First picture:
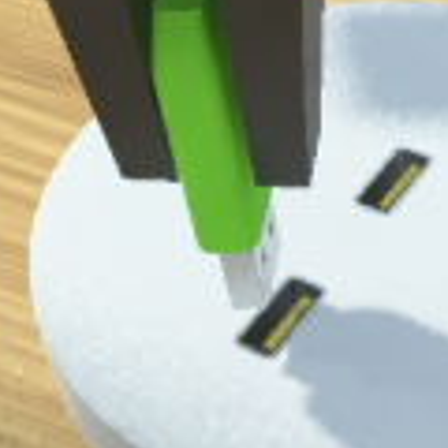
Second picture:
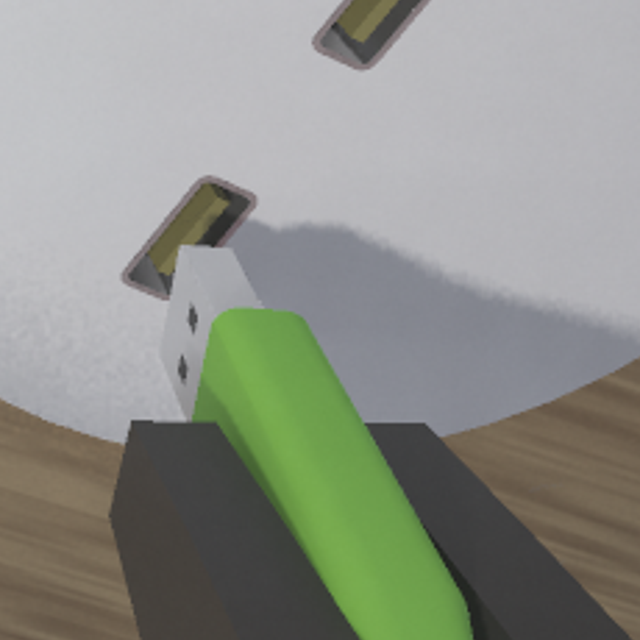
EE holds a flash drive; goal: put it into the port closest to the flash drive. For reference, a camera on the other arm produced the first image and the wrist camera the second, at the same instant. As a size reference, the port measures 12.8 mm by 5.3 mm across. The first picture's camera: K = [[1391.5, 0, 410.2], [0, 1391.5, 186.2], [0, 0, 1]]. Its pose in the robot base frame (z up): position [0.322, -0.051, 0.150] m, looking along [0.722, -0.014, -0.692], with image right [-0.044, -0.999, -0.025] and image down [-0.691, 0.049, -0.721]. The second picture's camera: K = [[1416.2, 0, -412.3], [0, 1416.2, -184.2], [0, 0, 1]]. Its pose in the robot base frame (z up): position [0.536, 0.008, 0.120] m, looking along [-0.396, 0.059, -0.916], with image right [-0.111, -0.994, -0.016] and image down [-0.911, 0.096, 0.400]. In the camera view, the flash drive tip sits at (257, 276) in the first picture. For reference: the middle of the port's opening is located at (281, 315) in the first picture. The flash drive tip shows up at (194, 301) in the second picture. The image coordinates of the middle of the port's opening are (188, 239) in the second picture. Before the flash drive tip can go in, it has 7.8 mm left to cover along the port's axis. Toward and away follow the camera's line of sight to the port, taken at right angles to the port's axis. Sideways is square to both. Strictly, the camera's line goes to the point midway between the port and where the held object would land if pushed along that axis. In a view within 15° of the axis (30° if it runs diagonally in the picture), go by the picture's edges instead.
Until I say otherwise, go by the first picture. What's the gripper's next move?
Swing the flash drive's rear end 3° to the right and 5° nearer to the camera, pivoting on its tip. Twist it 25° clockwise, as seen from its rear end. Shift the flash drive 2.3 mm to the right. Then guide it straight in.
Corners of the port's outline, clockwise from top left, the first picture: (291, 276), (325, 290), (271, 357), (236, 341)
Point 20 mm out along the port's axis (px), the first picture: (266, 206)
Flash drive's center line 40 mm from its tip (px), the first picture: (195, 7)
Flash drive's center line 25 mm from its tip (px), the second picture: (301, 531)
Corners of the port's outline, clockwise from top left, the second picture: (205, 179), (253, 200), (171, 297), (125, 277)
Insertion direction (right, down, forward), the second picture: [0.02, -0.40, 0.92]
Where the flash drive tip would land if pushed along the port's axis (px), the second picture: (163, 242)
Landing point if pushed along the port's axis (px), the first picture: (263, 317)
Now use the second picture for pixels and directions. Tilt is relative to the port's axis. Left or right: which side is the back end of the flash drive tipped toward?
Left
